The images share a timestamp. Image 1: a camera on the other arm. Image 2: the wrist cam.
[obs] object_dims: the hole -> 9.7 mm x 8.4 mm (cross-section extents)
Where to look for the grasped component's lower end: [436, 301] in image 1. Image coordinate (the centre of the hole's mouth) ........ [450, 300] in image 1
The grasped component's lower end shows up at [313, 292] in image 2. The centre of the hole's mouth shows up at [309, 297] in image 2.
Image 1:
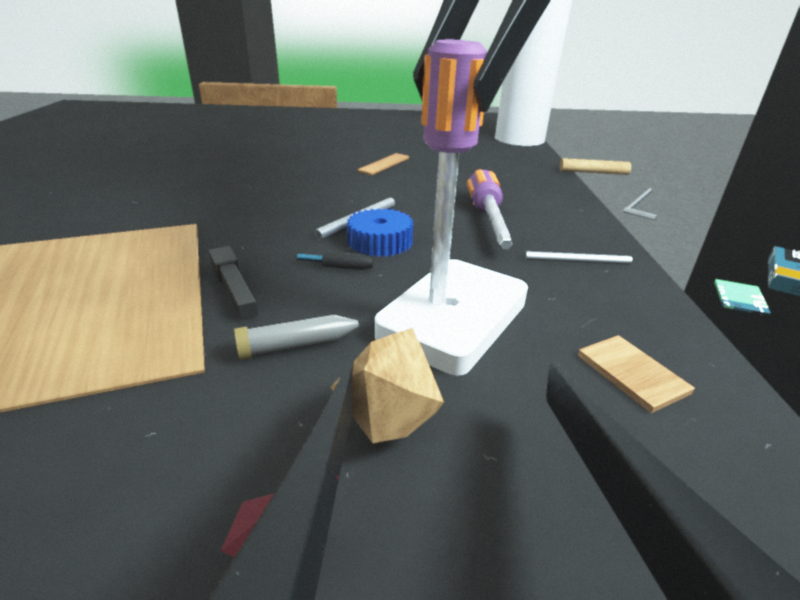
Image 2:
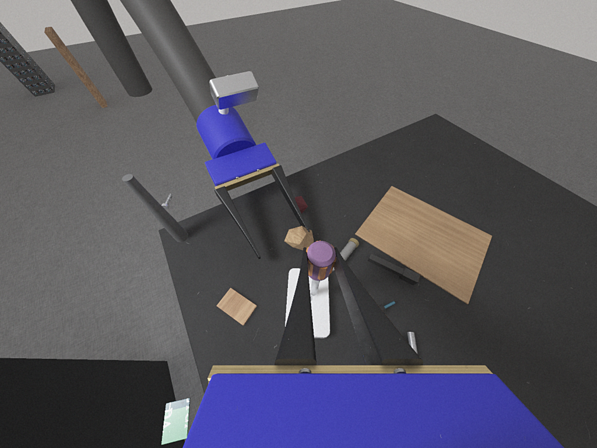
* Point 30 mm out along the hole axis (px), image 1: [455, 251]
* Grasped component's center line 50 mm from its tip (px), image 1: [444, 214]
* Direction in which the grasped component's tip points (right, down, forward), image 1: [-0.03, 0.83, 0.55]
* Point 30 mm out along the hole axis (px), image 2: [310, 291]
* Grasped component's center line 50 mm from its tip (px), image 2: [315, 280]
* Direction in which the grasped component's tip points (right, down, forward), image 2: [0.00, 0.55, 0.84]
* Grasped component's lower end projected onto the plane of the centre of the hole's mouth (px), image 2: [313, 293]
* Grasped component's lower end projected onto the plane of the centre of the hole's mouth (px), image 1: [436, 302]
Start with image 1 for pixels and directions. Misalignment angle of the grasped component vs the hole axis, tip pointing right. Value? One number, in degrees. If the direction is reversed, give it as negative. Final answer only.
-0.2
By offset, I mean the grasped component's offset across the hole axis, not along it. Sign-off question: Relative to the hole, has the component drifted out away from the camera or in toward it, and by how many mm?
In toward the camera, 3.2 mm
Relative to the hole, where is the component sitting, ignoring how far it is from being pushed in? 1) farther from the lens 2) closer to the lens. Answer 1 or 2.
2
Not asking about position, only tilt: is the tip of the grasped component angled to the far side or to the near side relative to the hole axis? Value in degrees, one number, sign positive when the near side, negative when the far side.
0.0
